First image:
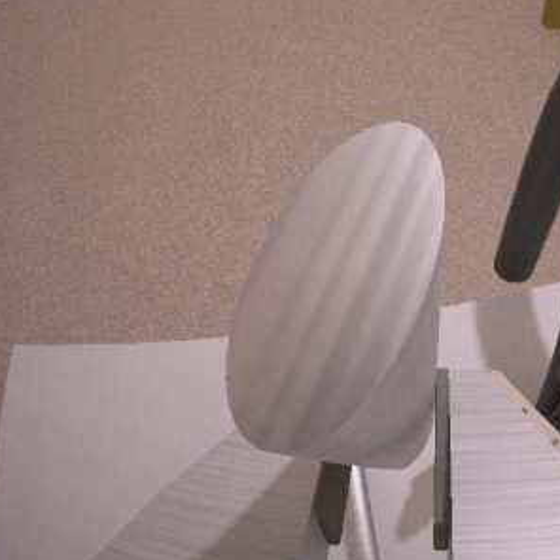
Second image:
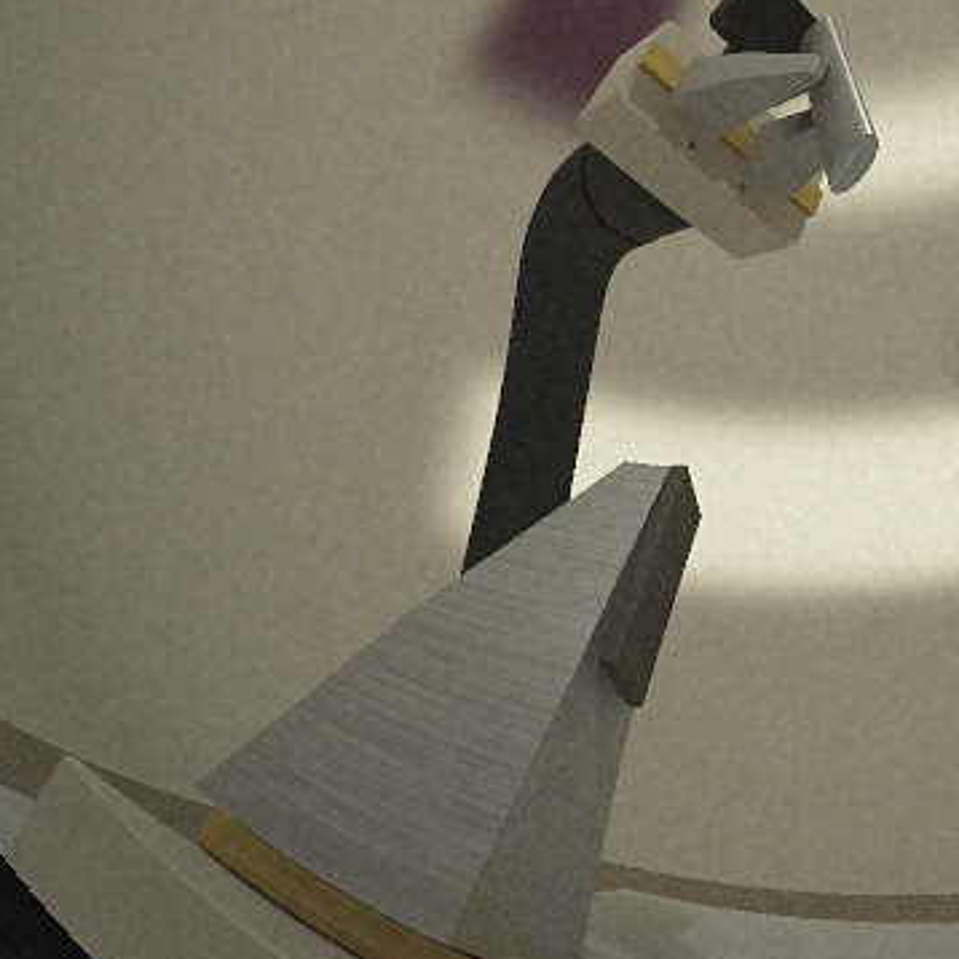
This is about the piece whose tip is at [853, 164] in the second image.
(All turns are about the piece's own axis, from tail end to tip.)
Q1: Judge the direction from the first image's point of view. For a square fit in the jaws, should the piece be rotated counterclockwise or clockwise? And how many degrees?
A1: counterclockwise, 18 degrees
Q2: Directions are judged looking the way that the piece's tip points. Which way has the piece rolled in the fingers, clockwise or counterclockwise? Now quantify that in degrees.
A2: clockwise, 18 degrees
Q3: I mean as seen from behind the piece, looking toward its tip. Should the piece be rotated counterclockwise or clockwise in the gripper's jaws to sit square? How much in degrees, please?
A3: counterclockwise, 18 degrees
